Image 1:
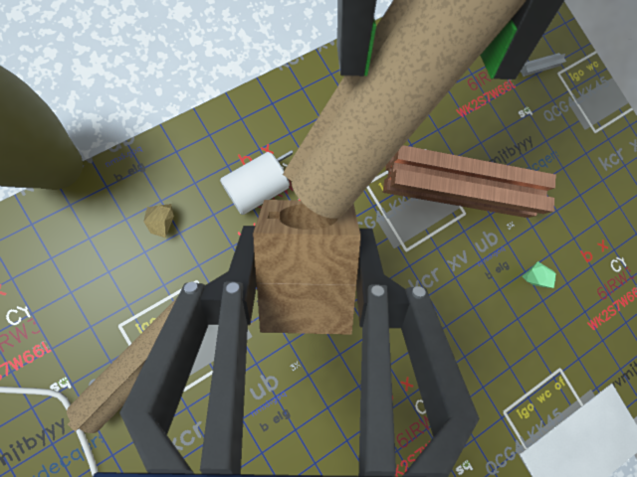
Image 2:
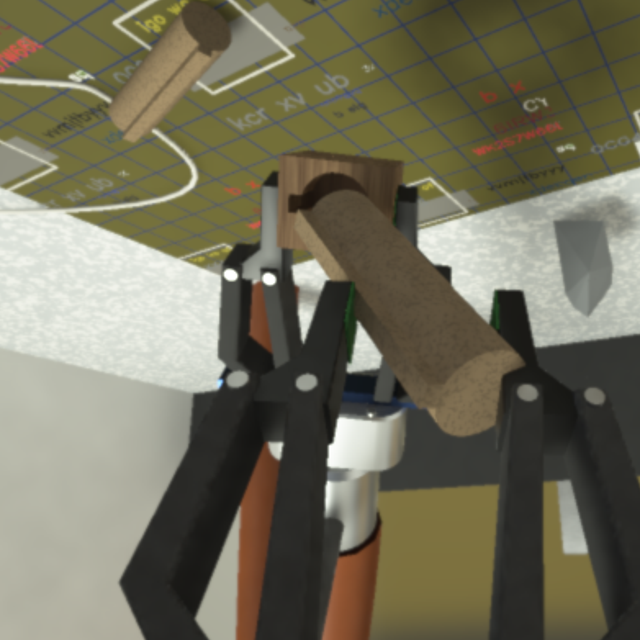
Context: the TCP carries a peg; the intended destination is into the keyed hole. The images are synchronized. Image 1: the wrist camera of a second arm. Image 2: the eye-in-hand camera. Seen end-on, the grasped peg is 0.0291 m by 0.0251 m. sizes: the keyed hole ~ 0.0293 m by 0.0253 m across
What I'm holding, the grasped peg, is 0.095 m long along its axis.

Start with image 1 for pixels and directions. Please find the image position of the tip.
(319, 194)
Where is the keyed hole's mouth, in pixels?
(308, 215)
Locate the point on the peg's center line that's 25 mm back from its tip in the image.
(355, 146)
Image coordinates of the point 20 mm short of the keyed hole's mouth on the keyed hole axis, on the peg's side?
(308, 169)
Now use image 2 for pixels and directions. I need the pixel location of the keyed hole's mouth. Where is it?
(335, 208)
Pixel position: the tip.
(342, 224)
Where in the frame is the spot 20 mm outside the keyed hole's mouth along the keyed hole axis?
(324, 215)
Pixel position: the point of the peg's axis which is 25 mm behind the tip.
(369, 258)
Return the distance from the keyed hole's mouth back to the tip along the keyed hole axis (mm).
11
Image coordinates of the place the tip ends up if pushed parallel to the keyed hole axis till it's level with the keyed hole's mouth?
(347, 220)
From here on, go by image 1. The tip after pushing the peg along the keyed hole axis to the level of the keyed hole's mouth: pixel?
(319, 220)
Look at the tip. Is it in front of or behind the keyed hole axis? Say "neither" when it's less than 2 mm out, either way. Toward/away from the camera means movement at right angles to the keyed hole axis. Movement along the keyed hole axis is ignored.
in front
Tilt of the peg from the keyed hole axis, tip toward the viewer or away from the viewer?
away
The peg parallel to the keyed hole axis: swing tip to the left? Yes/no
no
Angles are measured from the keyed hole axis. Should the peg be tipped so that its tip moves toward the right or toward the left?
Its tip should move toward the right.
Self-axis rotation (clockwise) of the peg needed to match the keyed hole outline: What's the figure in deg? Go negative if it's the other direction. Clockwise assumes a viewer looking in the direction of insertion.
-10
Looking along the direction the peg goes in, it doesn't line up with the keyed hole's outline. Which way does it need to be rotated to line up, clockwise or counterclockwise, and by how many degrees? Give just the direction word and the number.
counterclockwise 10
